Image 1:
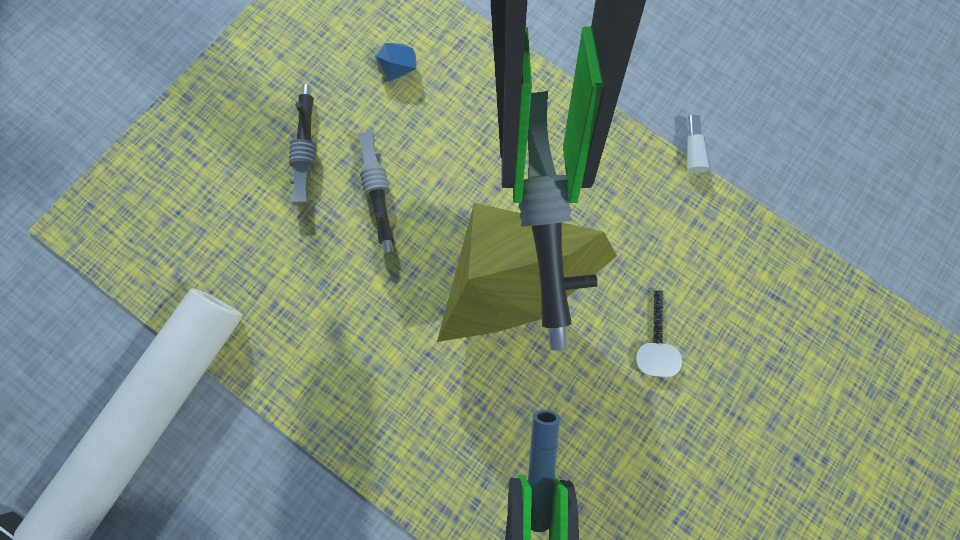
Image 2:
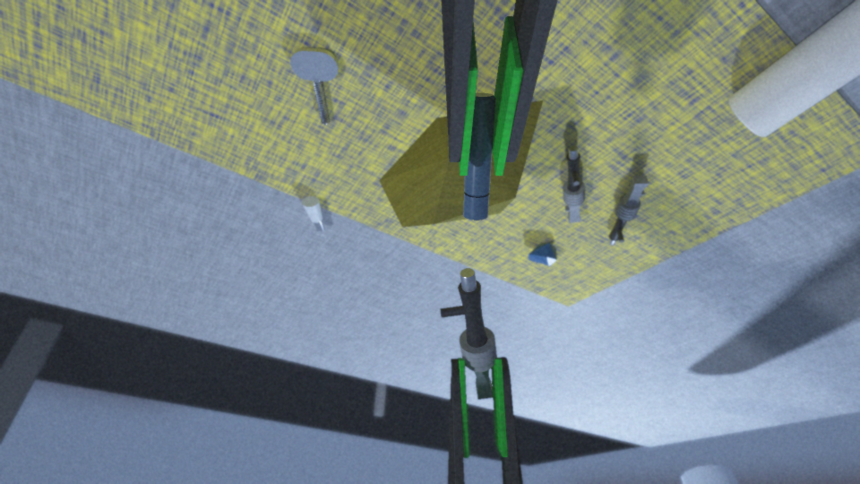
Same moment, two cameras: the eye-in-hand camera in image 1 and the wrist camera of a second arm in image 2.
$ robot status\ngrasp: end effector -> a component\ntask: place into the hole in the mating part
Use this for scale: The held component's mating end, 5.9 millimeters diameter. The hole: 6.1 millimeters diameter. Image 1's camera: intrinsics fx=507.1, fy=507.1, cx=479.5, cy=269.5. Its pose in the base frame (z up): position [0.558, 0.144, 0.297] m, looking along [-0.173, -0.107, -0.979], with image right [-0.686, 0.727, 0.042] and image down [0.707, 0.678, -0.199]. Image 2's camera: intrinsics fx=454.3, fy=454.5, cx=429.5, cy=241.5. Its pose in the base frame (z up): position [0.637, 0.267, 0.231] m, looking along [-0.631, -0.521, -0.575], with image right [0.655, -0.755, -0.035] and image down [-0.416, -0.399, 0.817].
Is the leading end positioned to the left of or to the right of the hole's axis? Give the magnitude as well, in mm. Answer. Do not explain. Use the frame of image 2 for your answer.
2 mm left
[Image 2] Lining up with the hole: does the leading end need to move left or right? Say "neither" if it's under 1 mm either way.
right
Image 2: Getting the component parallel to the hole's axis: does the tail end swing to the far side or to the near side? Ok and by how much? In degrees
10 degrees to the near side
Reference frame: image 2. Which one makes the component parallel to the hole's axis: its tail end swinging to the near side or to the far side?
near side
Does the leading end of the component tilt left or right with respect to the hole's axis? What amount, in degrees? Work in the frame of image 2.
8 degrees left
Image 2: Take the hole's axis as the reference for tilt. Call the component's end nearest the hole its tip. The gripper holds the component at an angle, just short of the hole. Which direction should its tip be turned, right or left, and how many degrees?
Right, 8 degrees
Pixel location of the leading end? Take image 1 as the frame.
(559, 348)
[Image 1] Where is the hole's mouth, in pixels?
(546, 417)
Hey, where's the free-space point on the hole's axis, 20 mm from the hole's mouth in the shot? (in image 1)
(551, 360)
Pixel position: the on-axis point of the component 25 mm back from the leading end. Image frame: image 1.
(550, 267)
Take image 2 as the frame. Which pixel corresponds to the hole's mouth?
(475, 215)
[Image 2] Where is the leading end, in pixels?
(467, 272)
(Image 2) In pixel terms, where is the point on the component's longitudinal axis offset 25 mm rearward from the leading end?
(473, 317)
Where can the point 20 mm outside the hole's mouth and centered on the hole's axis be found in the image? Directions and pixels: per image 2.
(473, 263)
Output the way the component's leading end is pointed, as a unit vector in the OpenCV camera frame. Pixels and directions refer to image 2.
[-0.16, -0.79, -0.59]
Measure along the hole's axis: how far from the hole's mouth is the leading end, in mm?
24 mm
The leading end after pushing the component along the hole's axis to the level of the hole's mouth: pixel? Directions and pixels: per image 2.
(469, 215)
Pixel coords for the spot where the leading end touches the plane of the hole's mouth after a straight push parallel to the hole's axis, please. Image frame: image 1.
(553, 417)
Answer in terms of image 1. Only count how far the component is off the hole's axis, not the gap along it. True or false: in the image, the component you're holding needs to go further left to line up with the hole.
True
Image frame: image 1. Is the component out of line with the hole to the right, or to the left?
right
